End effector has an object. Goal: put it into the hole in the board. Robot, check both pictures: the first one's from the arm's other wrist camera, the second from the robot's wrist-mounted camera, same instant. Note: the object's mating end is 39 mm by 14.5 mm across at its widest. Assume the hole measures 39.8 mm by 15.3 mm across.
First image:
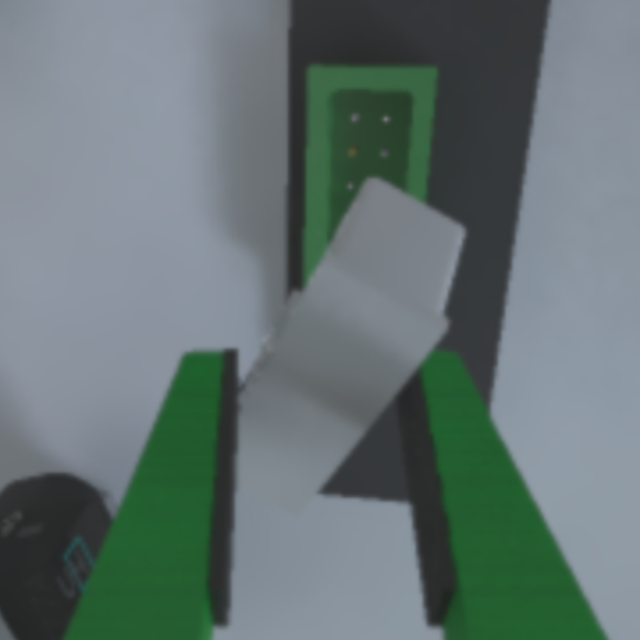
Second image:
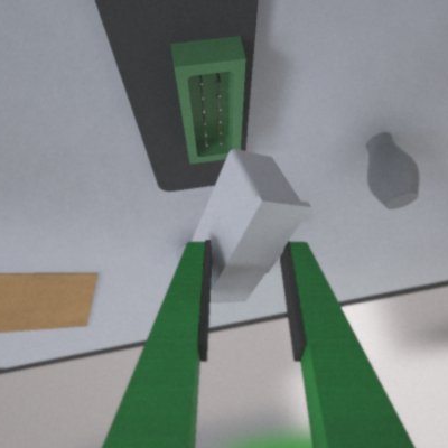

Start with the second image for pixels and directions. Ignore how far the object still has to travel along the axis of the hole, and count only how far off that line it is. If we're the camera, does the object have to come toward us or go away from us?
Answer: away from us

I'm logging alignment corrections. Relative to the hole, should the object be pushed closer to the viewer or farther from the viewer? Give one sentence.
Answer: It should be pushed farther from the viewer.

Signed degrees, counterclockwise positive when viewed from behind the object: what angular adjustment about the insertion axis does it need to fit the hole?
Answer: +27

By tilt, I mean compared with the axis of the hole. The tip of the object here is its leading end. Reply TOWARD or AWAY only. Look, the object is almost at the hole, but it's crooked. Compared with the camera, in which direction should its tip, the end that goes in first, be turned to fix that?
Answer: TOWARD

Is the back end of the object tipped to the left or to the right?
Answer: right

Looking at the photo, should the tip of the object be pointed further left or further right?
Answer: It should be pointed further right.

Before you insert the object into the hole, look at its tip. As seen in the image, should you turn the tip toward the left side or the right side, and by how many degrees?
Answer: The right side, 10 degrees

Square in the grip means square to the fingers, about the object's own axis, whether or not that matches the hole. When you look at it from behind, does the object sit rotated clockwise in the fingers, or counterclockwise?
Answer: clockwise

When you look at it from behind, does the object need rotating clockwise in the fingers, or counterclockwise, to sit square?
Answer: counterclockwise

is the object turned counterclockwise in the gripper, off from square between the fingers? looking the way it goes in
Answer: no

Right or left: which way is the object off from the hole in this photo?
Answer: It's off to the left.

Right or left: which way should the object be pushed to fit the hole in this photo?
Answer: It should be pushed to the right.
